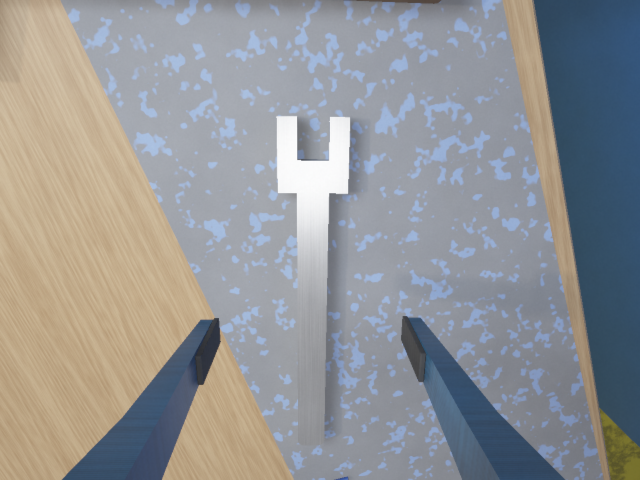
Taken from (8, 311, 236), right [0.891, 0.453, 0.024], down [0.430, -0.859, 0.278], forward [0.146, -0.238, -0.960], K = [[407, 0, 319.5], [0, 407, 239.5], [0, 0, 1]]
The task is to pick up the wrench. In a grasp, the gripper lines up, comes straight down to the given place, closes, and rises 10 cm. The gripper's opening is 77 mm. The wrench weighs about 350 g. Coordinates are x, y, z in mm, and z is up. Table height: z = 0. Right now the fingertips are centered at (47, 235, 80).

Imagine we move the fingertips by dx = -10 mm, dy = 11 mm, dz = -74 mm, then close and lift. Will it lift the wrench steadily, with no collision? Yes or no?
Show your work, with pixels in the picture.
Open fingertips: (238, 246) and (368, 245)
Their height above the table: 6 mm
Way in: clear.
The fingers overlap it by 5 mm from their tips.
Width at the pads: 17 mm
Once gripped, the pads press on it head-on.
Weight: about 350 g
Center of mass: (312, 282), 23 mm horizontally from the middle of where it's gripped
The pads can hold that.
Answer: Yes

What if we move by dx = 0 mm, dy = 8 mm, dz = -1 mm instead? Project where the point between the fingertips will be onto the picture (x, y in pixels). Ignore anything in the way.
(319, 312)

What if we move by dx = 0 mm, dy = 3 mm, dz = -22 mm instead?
(313, 301)

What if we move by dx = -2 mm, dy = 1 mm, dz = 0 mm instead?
(308, 323)
